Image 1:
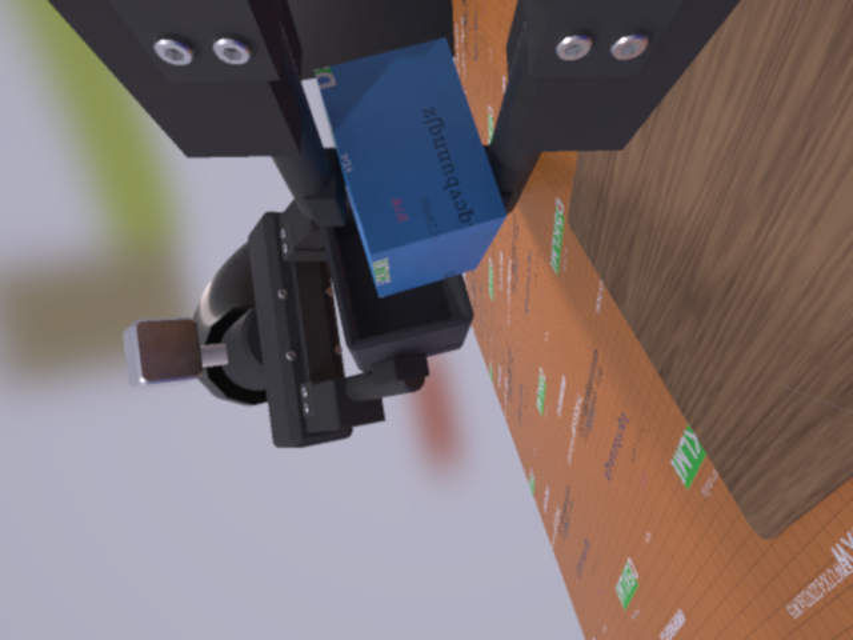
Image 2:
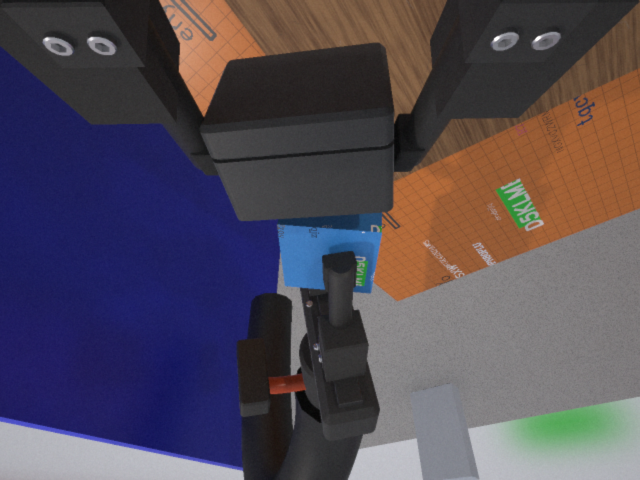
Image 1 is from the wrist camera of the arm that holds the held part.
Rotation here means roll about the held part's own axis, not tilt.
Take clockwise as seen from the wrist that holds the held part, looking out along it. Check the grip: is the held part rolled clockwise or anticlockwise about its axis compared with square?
anticlockwise
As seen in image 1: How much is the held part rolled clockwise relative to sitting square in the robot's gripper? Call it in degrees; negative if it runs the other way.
-16
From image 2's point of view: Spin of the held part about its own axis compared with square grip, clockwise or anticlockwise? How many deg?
clockwise, 16°
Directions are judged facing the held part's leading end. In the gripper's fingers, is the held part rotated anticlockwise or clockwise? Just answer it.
clockwise
